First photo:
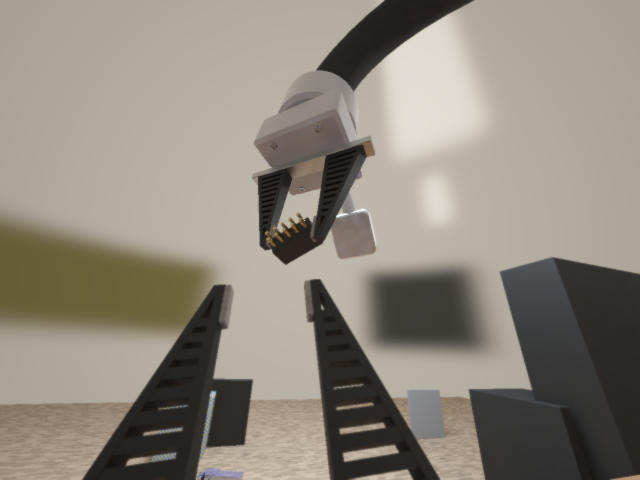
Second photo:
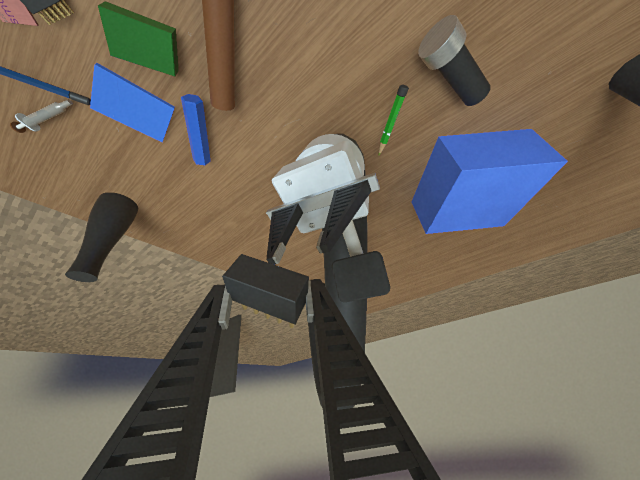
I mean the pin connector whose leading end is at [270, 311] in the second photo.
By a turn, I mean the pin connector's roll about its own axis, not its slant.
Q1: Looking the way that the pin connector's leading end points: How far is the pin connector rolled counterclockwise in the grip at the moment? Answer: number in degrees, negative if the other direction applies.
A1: -27

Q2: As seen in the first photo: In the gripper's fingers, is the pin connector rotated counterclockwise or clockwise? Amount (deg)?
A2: Counterclockwise, 27°

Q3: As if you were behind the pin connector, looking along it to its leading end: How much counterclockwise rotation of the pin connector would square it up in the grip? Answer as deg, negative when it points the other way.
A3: 27

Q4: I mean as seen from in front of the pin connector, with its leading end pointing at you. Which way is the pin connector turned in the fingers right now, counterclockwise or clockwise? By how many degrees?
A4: Counterclockwise, 27°
